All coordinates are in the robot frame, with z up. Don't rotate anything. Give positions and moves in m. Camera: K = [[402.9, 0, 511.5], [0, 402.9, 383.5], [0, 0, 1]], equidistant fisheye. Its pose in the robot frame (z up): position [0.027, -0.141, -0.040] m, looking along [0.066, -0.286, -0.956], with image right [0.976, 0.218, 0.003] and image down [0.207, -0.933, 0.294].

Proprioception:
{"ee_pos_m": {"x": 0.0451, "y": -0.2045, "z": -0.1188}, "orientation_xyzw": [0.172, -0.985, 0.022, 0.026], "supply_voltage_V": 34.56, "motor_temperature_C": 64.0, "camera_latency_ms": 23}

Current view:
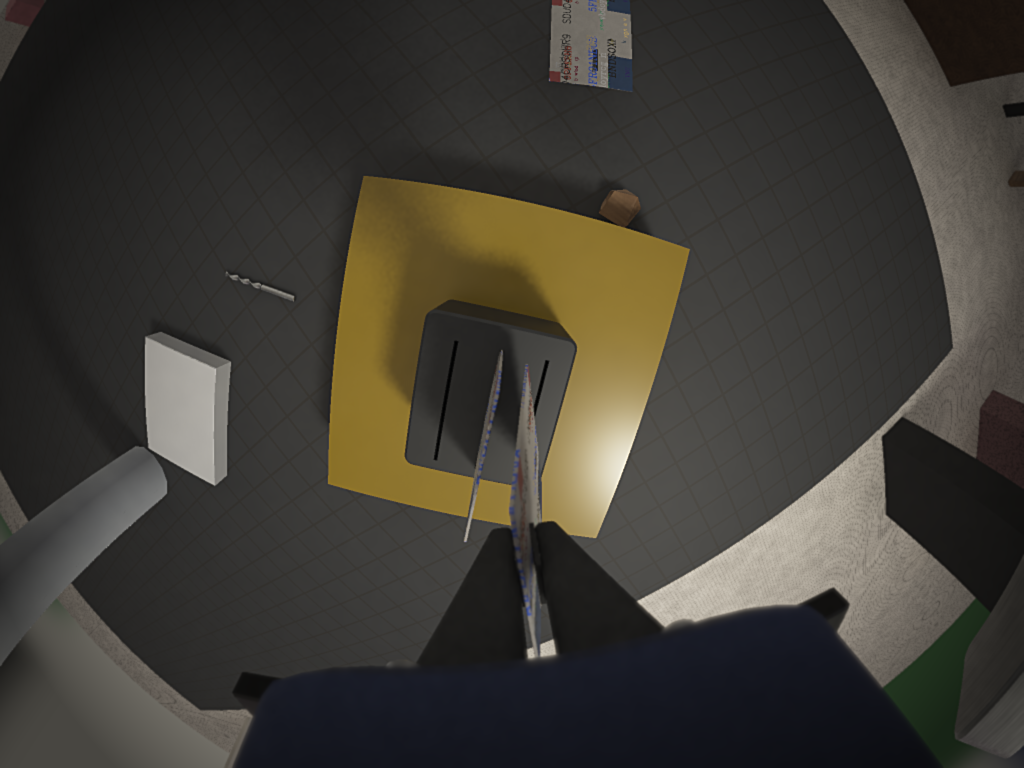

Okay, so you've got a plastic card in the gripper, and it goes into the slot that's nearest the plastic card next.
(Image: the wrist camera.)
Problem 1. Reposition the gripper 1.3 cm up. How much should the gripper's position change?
{"x": 0.0000, "y": 0.0000, "z": 0.0130}
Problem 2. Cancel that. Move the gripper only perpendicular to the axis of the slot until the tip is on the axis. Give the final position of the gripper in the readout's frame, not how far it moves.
{"x": 0.0449, "y": -0.2064, "z": -0.1188}
